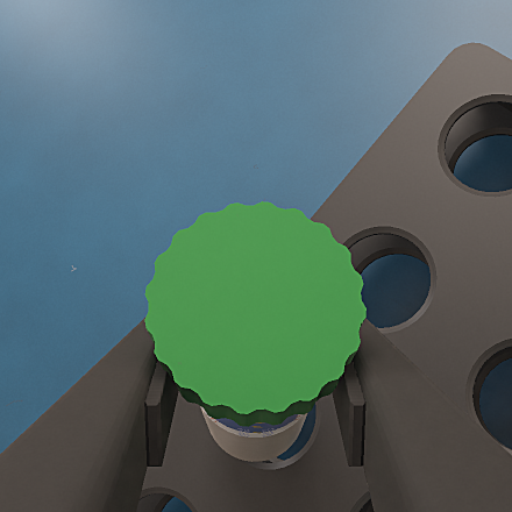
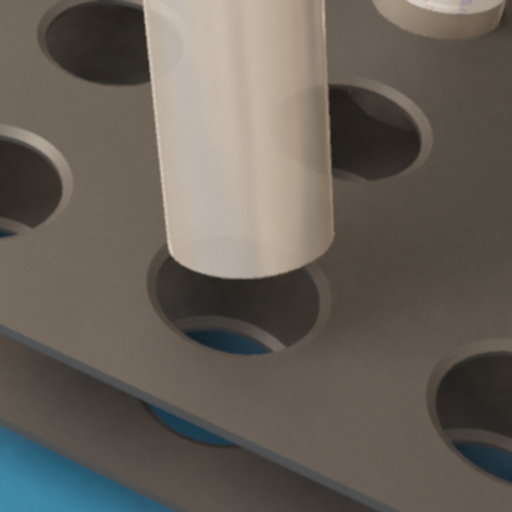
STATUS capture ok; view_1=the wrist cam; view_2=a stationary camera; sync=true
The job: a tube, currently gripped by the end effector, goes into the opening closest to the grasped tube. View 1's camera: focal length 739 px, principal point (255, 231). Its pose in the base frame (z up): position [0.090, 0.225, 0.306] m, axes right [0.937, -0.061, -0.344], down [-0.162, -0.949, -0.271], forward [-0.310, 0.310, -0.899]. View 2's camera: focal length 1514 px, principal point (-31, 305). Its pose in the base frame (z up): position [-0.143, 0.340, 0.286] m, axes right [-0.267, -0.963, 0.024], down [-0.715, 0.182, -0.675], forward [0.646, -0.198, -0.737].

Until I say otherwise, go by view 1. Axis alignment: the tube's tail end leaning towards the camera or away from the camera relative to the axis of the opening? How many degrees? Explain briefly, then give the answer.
Tip at (255, 411)
50 mm back along its center line: (255, 373)
If it were straight, that would be at (177, 399)
The difference has a component of 66.7 px towards the camera
At about 4.17 px/mm, that's 66.7 / 4.17 = 16.0 mm
Its tail end leans asin(16.0 / 50) = 19° that way, so its tip points away from the camera
Final answer: 19° towards
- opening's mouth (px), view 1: (268, 412)
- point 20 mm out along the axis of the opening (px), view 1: (243, 408)
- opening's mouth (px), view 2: (238, 288)
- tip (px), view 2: (250, 243)
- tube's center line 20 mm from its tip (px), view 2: (242, 134)
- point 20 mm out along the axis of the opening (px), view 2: (257, 205)
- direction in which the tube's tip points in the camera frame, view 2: [0.15, 0.86, 0.48]
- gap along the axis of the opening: 11.2 mm
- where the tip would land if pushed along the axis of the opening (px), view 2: (240, 288)
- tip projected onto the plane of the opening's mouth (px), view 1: (268, 413)
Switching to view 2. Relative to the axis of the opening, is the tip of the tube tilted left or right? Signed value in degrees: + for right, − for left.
15
